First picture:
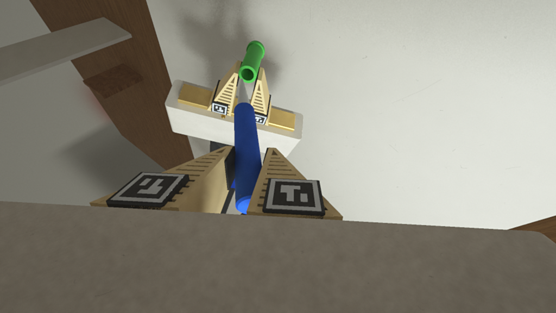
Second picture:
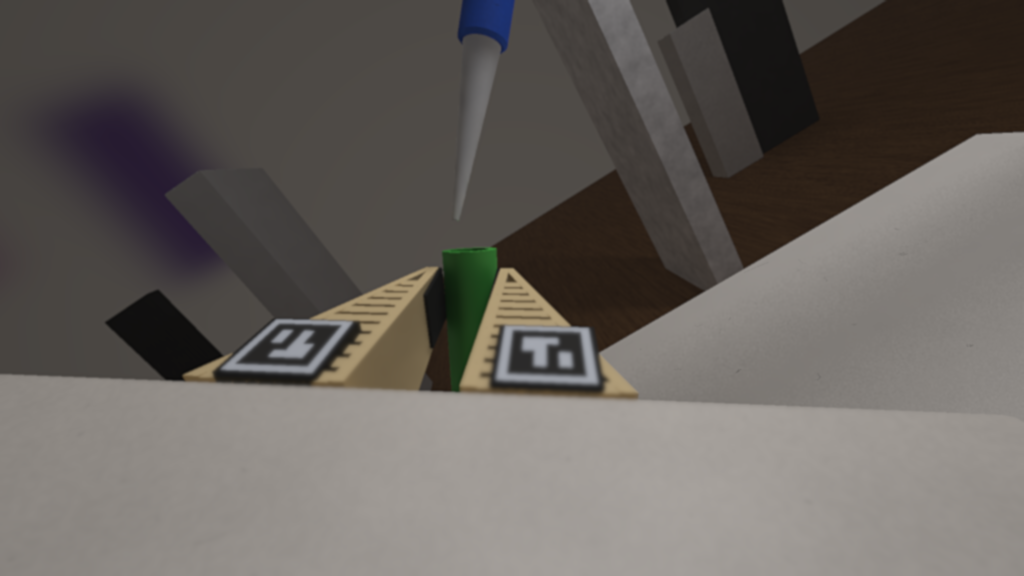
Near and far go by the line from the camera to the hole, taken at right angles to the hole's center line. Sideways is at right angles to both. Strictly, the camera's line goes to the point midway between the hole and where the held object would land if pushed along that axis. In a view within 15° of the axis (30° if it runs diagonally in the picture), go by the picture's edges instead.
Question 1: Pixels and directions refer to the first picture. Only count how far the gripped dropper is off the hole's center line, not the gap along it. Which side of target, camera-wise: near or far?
Far.

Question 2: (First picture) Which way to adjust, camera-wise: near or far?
Near.

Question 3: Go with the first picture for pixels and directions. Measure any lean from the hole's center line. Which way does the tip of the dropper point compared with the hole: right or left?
Left

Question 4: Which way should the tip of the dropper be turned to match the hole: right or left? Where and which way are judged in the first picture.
Right

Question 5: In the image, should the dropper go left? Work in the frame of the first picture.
No

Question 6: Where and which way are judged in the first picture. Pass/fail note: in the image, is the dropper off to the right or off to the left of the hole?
Off to the left

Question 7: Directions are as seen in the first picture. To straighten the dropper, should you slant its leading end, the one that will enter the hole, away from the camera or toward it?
toward

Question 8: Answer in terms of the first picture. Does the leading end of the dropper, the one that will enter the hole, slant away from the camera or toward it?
away

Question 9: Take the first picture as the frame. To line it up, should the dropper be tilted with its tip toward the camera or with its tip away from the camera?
Tilt it 8° with its tip toward the camera.
